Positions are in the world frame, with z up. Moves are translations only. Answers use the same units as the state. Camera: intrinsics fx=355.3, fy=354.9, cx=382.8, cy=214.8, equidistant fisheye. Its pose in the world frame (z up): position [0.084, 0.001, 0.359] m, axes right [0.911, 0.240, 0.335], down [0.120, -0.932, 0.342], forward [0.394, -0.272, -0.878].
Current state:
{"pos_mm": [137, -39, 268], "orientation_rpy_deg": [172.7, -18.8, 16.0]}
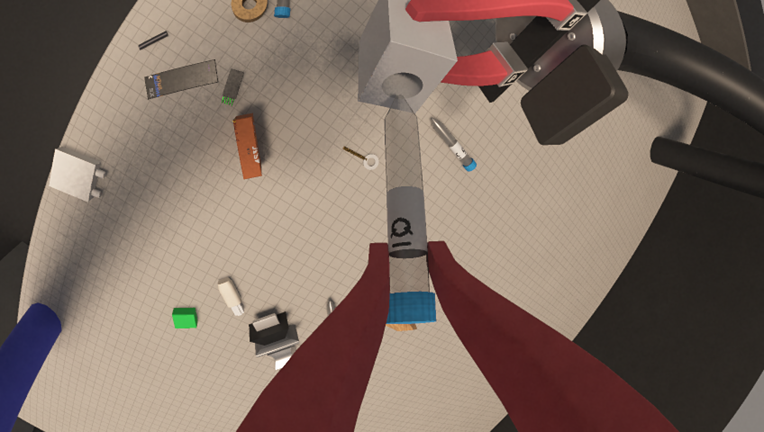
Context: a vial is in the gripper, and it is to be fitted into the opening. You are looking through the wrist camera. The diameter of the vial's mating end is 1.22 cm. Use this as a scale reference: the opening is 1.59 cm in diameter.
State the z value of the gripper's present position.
268
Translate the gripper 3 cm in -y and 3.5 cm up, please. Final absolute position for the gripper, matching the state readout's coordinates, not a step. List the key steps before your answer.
Now at [137, -39, 268]
Move by [0, -30, 35]
x: 137 + 0 = 137
y: -39 - 30 = -69
z: 268 + 35 = 303
Answer: [137, -69, 303]
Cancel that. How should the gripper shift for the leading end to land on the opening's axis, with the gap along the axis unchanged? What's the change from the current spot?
[1, 1, 1]
